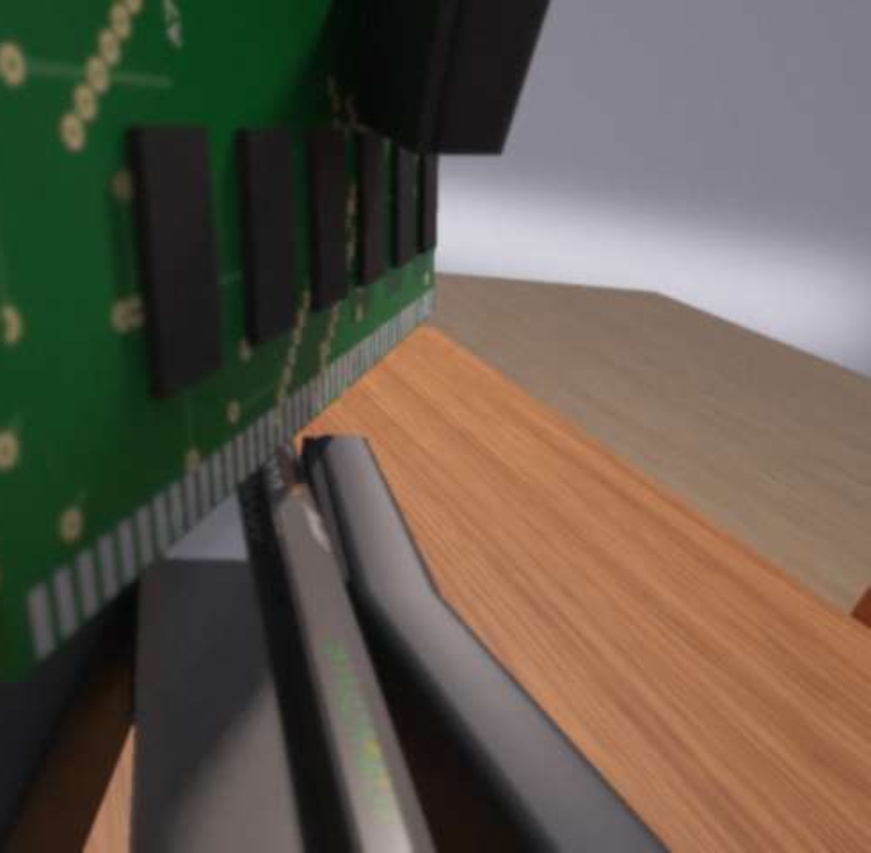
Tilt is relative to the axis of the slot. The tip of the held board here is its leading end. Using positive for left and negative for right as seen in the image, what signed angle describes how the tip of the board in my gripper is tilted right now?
-7°
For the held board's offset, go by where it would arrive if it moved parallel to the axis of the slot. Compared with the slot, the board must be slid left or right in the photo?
Left
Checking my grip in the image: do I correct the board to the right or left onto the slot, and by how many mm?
Left, 7.8 mm
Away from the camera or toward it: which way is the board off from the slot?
toward
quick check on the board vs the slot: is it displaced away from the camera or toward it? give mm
toward the camera, 3.9 mm
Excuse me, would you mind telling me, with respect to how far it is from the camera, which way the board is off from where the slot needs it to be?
Too near the camera
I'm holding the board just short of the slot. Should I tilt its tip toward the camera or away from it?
Away from the camera.
